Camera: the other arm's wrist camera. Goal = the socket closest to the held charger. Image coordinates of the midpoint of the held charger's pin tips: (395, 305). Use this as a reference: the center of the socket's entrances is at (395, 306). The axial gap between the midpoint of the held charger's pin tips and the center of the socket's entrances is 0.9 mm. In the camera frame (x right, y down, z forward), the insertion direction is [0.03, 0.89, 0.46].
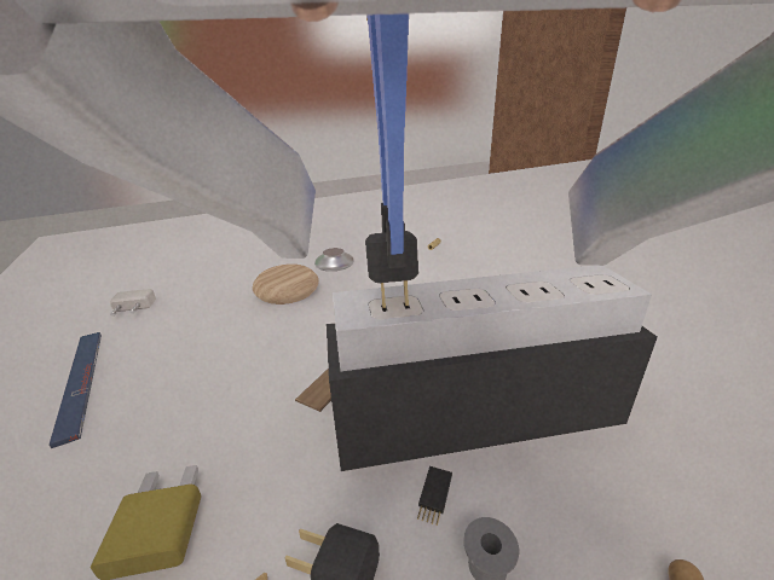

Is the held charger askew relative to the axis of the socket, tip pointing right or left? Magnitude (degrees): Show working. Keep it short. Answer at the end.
Tip at (395, 305)
10 mm back along its center line: (394, 288)
If it were straight, that would be at (395, 289)
The difference has a component of 0.8 px left
At about 1.83 px/mm, that's 0.8 / 1.83 = 0.4 mm
Its top leans asin(0.4 / 10) = 2° that way, so its tip points right
Final answer: 2° right
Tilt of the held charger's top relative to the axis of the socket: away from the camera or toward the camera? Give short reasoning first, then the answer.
Tip at (395, 305)
10 mm back along its center line: (394, 288)
If it were straight, that would be at (395, 289)
The difference has a component of 1.8 px away from the camera
At about 0.83 px/mm, that's 1.8 / 0.83 = 2.2 mm
Its top leans asin(2.2 / 10) = 13° that way, so its tip points toward the camera
Final answer: away
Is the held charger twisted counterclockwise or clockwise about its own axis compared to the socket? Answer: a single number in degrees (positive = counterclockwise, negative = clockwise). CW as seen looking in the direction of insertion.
-4
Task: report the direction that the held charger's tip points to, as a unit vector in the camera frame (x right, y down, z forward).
[0.08, 0.96, 0.26]
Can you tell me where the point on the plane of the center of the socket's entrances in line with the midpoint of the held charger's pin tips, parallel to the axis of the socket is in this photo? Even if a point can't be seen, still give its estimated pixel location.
(395, 306)
